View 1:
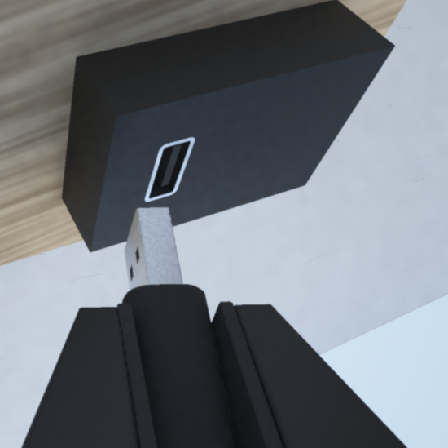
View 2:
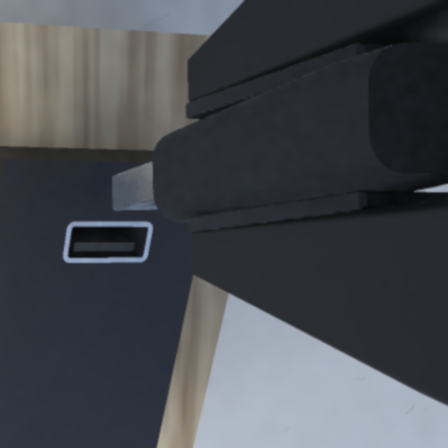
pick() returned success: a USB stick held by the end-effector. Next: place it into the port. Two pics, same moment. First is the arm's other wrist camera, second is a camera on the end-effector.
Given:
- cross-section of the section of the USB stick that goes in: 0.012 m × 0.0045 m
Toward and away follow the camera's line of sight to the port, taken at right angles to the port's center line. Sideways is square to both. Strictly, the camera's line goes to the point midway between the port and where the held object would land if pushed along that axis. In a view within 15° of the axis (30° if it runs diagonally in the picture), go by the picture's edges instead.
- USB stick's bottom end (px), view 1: (145, 229)
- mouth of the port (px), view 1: (168, 171)
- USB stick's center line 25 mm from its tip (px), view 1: (173, 406)
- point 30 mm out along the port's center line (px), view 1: (283, 335)
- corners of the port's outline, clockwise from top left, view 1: (163, 147), (191, 140), (172, 191), (148, 199)
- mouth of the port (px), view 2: (108, 242)
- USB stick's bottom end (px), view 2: (154, 192)
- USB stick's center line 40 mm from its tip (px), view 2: (413, 118)
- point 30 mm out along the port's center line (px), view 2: (239, 311)
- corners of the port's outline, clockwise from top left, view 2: (71, 226), (148, 226), (142, 257), (67, 258)
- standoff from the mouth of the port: 9 mm
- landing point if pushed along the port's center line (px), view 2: (120, 180)
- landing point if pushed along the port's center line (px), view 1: (117, 184)

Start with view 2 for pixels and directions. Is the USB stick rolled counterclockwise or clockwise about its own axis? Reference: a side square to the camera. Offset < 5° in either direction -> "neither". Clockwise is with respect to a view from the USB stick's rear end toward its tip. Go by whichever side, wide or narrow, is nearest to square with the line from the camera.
clockwise

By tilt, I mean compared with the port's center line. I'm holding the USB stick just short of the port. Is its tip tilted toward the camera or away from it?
Away from the camera.

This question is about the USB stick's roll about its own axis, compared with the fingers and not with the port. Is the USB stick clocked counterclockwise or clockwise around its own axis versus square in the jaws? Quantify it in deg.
0.0°

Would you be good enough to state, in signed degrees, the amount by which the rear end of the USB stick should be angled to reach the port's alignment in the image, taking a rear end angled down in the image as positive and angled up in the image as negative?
+16.6°

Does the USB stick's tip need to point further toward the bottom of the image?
No
